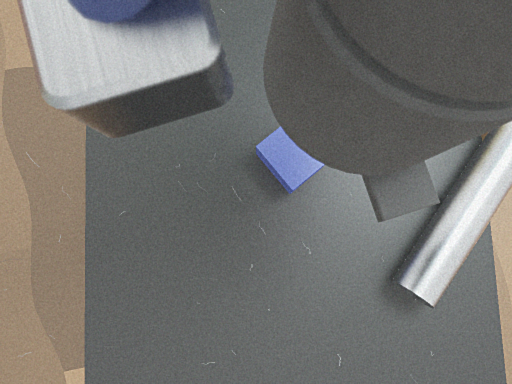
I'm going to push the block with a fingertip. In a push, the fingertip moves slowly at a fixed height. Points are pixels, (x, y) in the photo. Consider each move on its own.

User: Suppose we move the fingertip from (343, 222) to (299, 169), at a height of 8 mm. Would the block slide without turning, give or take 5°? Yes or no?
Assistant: Yes

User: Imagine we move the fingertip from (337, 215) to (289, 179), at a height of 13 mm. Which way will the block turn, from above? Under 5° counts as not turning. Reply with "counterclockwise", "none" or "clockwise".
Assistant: clockwise

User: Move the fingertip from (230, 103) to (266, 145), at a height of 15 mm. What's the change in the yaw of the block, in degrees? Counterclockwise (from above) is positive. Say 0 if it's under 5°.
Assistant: 7

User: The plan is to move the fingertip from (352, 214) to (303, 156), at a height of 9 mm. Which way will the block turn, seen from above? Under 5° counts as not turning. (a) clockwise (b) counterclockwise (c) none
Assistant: b

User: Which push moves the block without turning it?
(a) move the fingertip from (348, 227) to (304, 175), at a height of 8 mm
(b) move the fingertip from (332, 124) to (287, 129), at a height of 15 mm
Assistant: (a)

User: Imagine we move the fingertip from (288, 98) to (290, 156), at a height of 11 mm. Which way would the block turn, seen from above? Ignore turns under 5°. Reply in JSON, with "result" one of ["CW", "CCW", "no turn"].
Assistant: {"result": "no turn"}

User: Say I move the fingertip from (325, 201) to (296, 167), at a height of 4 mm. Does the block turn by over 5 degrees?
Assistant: No.
